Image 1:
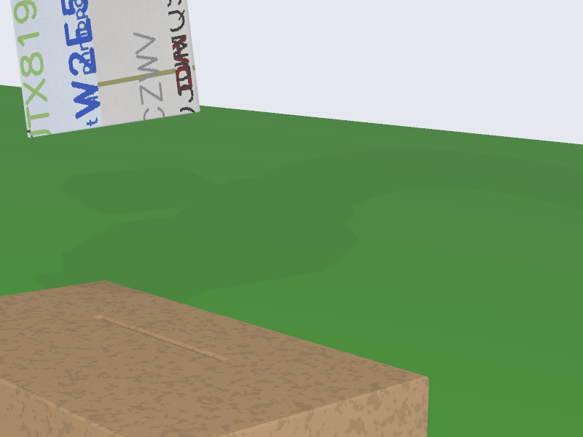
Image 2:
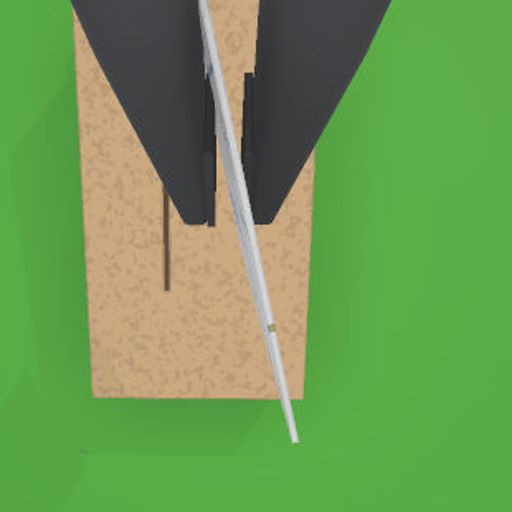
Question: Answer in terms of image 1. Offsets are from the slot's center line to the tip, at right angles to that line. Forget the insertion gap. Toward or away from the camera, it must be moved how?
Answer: Away from the camera
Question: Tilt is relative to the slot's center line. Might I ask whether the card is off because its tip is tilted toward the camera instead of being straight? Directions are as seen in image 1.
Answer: Yes
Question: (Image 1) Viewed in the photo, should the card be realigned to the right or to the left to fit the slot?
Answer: Right
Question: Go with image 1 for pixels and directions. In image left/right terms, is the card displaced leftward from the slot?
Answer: Yes
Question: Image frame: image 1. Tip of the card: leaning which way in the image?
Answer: Right
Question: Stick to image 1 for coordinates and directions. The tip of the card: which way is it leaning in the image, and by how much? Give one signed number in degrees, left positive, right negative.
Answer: -7°
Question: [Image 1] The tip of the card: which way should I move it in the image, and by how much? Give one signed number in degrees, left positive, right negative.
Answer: 7°
